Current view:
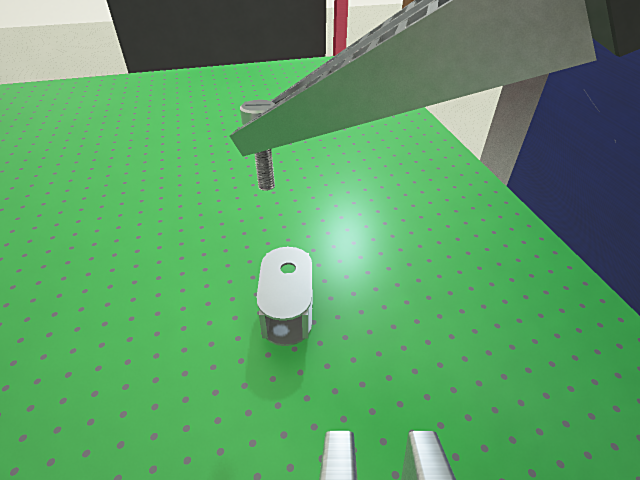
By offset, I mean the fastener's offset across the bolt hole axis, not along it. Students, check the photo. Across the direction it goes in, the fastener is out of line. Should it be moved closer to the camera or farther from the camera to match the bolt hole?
Closer
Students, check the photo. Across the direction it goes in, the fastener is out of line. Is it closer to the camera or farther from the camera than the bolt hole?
Farther
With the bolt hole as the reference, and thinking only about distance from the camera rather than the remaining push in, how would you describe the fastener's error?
Further from the camera than the target
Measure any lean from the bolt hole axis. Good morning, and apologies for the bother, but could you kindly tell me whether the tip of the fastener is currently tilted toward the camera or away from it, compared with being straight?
Toward
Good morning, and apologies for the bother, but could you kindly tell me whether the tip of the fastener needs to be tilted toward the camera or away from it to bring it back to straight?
Away
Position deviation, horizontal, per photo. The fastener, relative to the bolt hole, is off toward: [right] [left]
Left
